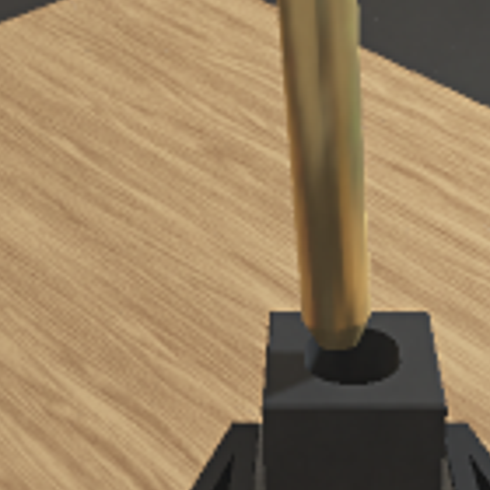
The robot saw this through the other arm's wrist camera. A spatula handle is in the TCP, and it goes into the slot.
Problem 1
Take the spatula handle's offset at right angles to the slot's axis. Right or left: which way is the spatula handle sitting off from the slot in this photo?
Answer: left
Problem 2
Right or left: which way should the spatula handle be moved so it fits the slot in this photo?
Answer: right
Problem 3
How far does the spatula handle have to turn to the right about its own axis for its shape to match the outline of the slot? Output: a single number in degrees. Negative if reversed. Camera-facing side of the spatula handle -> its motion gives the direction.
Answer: +2.3
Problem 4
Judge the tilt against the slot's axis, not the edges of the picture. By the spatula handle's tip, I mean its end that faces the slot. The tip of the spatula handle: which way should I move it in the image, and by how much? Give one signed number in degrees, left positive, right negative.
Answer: 3.8°
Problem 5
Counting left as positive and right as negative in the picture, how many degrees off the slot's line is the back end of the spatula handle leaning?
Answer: 3.8°
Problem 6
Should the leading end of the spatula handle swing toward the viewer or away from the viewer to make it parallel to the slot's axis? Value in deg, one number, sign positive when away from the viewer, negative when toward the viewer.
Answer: +3.4
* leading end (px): [338, 338]
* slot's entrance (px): [351, 354]
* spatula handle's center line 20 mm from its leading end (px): [328, 185]
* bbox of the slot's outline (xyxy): [304, 326, 399, 384]
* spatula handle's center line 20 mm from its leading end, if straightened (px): [339, 188]
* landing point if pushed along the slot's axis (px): [337, 358]
